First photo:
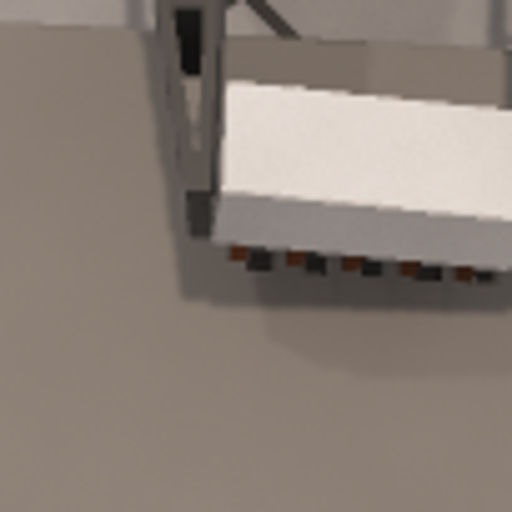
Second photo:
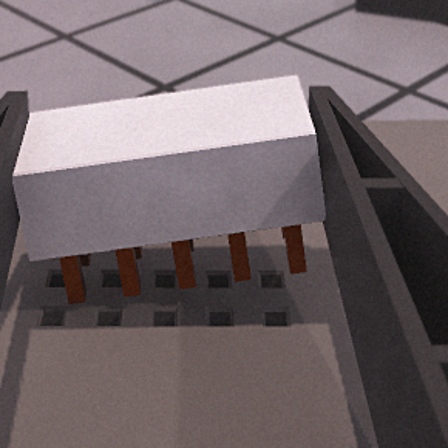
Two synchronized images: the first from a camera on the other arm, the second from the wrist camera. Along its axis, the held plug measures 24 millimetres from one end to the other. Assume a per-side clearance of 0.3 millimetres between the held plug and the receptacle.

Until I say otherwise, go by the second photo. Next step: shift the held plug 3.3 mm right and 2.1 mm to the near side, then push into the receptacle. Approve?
No. That move goes the wrong way. Tilt the held plug's back end 7.7° right, pivoting on its bottom. Move the held plug 3.3 mm left and 2.1 mm to the near side. Then slide it straight in.
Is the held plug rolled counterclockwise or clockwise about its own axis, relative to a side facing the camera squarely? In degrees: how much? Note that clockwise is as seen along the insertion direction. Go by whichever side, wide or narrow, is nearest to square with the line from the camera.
Clockwise, 4.7°
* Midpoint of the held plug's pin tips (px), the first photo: (350, 239)
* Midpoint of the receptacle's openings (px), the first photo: (373, 241)
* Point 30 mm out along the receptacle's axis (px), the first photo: (381, 125)
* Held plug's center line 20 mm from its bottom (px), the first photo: (374, 165)
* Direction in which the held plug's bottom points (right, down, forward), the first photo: [-0.13, 0.38, 0.91]
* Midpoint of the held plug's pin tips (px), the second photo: (186, 264)
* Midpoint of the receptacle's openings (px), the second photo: (164, 296)
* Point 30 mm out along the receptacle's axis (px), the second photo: (161, 112)
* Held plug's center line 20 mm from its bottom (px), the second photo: (166, 144)
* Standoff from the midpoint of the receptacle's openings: 3.9 mm
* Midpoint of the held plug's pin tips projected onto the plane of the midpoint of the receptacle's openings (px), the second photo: (186, 286)
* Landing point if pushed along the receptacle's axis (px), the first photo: (350, 253)
